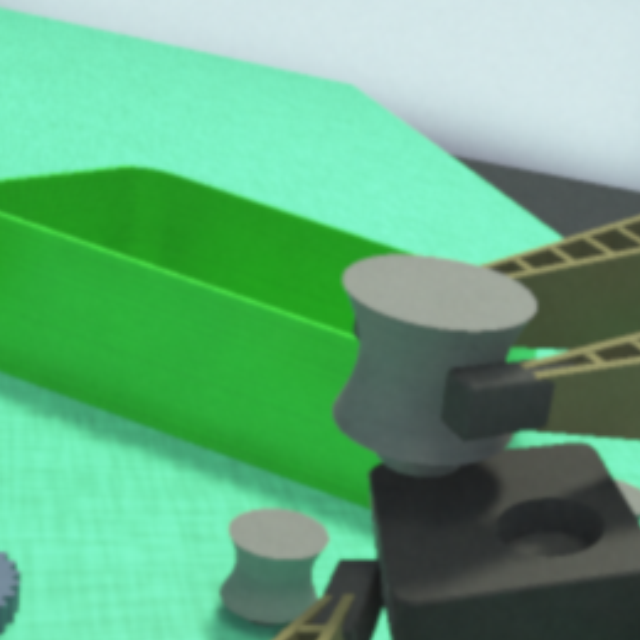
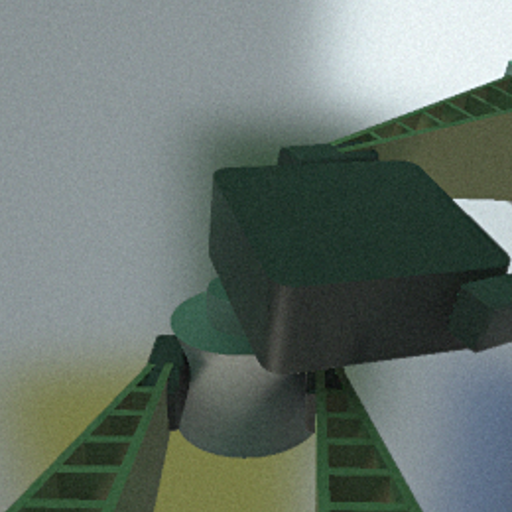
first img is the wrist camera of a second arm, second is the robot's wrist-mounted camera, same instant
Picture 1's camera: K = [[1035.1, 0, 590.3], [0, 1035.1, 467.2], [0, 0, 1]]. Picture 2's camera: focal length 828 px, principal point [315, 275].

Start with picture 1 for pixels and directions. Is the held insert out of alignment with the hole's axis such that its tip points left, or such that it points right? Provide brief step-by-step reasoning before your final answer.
Tip at [419, 453]
20 mm back along its center line: [435, 337]
If it were straight, that would be at [412, 335]
The difference has a component of 22.9 px right
At about 6.83 px/mm, that's 22.9 / 6.83 = 3.4 mm
Its rear end leans asin(3.4 / 20) = 10° that way, so its tip points left
Answer: Left
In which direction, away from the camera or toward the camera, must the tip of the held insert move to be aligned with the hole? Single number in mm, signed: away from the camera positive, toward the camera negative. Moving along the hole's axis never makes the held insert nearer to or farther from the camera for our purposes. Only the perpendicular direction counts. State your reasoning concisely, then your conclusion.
Picture 1: tip at [419, 453], hole at [550, 525]
Picture 2: tip at [246, 285], hole at [383, 309]
Let g be the gap along the axis, d the offset away from picture 1's camera, and s the offset to the right in picture 1
s ≈ -19.4 mm
In picture 1 it looks 11.2 mm out along the axis: 0.84 g + 0.53 d + 0.04 s = 11.2
In picture 2 it looks -25.1 mm across the axis (right is positive): -0.76 d + 0.64 s = -25.1
Solving: g = 3.7 mm, d = 16.7 mm
Answer: -16.7
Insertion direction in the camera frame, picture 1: [-0.03, 0.87, 0.49]
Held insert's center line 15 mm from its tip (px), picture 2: [247, 357]
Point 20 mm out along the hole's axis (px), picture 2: [365, 398]
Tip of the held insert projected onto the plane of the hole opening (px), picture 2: [247, 268]
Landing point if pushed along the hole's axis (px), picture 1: [421, 474]
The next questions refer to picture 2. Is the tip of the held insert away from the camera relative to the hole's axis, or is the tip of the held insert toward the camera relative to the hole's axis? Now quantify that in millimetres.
Away, 6.8 mm
